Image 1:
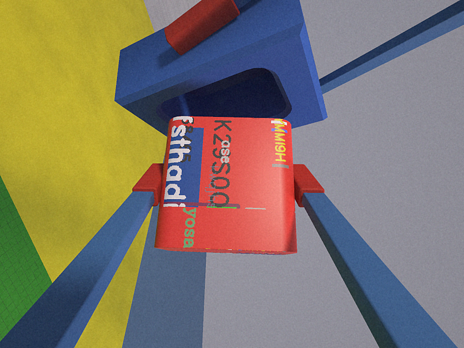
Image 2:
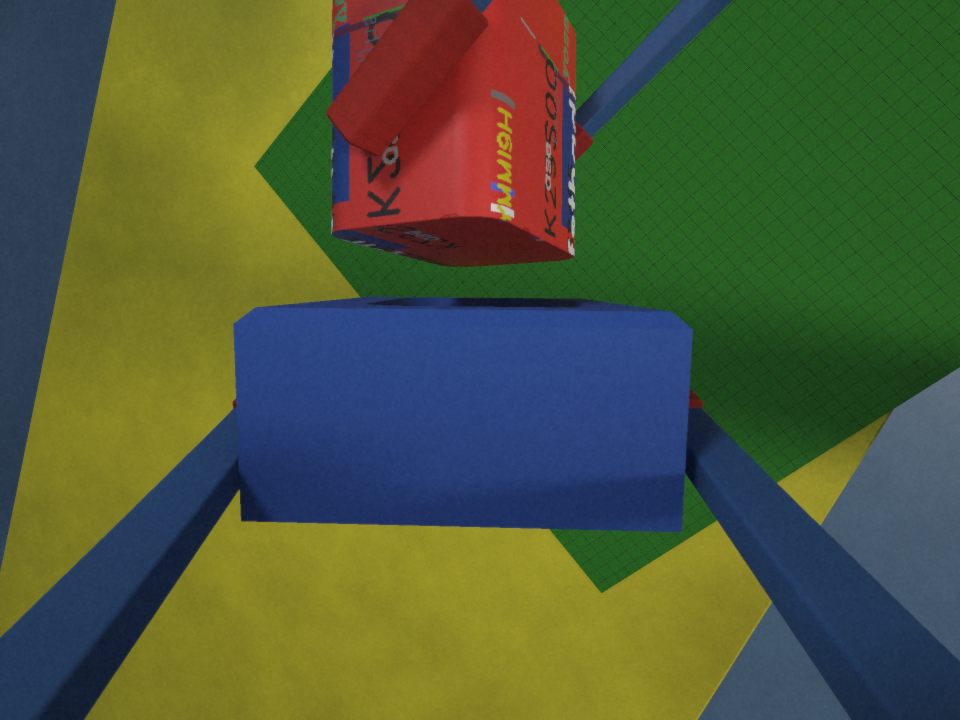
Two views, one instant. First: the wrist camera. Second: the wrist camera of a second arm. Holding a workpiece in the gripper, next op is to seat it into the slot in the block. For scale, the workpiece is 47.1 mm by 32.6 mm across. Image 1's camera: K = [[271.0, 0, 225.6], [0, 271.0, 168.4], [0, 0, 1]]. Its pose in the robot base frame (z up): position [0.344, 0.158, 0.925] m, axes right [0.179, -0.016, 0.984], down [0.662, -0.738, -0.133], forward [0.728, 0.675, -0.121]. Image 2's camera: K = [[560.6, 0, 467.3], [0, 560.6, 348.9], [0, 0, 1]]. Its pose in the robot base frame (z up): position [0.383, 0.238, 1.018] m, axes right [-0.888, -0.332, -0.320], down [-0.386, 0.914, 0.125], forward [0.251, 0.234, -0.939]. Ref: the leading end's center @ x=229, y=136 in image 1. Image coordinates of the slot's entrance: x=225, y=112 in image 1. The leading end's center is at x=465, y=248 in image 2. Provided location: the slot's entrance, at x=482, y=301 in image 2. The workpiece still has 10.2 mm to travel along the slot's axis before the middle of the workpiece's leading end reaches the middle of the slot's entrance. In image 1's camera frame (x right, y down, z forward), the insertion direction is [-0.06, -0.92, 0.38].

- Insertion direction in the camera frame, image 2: [-0.01, 0.99, 0.11]
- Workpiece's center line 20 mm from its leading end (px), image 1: x=228, y=182

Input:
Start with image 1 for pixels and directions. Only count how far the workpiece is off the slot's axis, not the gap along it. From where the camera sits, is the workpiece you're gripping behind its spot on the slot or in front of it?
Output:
Behind

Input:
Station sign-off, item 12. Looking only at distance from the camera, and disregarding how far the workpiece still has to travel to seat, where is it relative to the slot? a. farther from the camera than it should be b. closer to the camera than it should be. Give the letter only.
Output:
a

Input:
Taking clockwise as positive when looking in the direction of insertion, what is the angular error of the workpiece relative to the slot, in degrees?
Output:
25°

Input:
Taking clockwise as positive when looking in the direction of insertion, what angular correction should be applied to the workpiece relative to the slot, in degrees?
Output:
-25°
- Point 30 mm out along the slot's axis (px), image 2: x=484, y=141
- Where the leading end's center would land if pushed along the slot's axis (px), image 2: x=464, y=301
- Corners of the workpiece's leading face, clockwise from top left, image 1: x=165, y=115, x=294, y=118, x=279, y=153, x=180, y=150

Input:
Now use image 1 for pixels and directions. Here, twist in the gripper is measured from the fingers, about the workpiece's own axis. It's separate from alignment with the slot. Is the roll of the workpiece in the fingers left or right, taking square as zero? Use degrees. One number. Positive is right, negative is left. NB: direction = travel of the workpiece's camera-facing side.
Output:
-1
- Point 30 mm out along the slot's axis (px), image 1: x=229, y=178
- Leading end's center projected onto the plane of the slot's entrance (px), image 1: x=228, y=116

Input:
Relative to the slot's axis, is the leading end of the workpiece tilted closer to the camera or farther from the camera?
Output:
Closer

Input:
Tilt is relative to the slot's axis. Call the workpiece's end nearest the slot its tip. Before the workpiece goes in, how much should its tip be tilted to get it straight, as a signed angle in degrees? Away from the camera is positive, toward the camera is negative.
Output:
+3°
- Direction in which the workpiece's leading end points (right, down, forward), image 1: [0.04, -0.94, 0.33]
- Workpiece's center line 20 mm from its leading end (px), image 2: x=465, y=143

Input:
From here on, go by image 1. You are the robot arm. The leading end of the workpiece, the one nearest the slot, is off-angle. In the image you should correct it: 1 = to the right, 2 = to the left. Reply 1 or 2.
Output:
2

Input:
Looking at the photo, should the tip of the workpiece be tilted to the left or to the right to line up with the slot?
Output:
To the left.
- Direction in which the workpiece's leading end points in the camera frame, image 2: [-0.01, 1.00, 0.01]

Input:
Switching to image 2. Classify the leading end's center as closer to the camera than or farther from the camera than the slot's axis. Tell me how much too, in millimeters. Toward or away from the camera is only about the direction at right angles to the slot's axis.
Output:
0 mm
